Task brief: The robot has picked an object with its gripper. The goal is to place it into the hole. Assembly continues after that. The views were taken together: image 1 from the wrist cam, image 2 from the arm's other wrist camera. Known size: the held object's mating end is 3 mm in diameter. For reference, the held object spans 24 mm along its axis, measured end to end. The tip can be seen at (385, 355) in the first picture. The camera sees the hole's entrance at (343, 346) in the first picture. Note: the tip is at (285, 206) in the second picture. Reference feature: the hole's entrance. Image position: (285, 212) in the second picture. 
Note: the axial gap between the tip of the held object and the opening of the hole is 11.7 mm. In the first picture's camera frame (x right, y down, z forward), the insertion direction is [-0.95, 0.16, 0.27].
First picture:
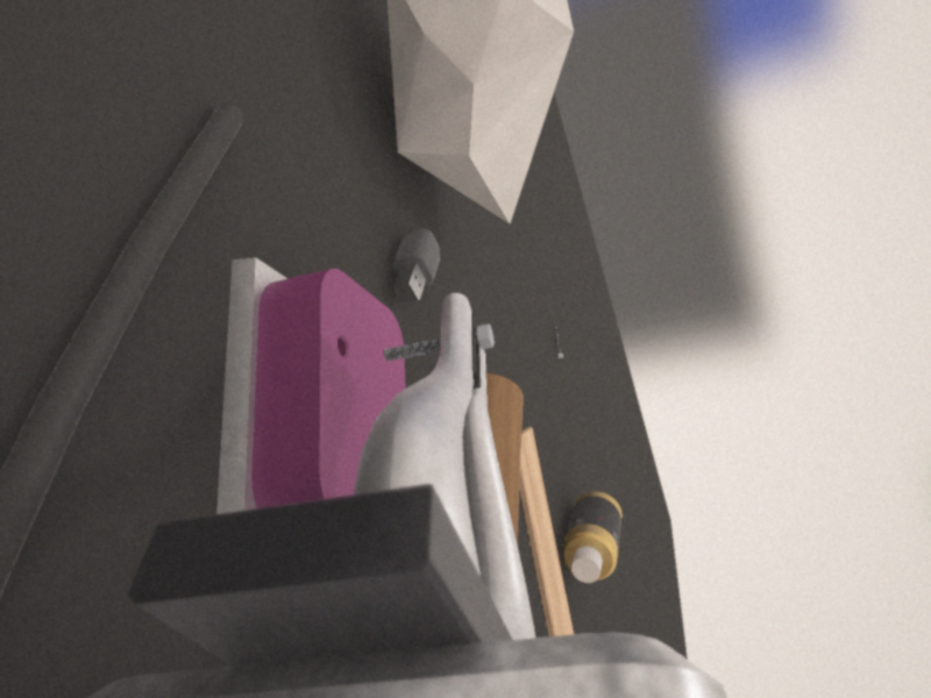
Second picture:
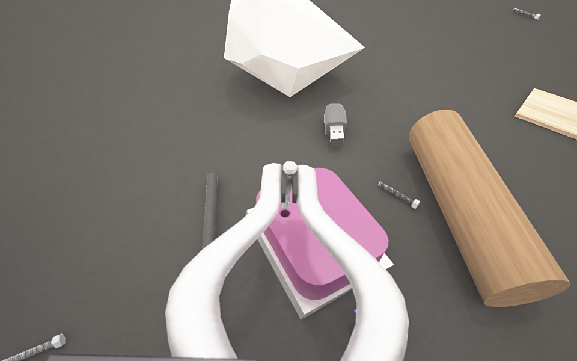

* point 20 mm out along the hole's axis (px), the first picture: (423, 332)
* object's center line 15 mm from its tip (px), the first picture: (451, 342)
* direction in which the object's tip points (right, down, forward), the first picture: [-0.97, 0.18, 0.17]
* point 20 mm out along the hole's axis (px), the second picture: (286, 185)
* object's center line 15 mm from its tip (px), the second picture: (288, 181)
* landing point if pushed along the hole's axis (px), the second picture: (285, 222)
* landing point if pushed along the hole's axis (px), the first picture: (338, 363)
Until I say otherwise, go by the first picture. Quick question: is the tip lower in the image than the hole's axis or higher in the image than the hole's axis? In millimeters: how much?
3.5 mm lower
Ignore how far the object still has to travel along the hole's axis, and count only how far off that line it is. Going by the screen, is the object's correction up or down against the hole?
The correction is up on the screen.
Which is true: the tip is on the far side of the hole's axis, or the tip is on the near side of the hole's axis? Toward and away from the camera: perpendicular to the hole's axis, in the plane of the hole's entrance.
near side
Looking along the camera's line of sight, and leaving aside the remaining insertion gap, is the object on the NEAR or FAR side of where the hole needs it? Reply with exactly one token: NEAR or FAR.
NEAR
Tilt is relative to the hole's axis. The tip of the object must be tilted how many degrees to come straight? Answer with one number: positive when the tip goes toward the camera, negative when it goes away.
-5.8°
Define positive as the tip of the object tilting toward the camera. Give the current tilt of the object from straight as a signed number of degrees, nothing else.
5.8
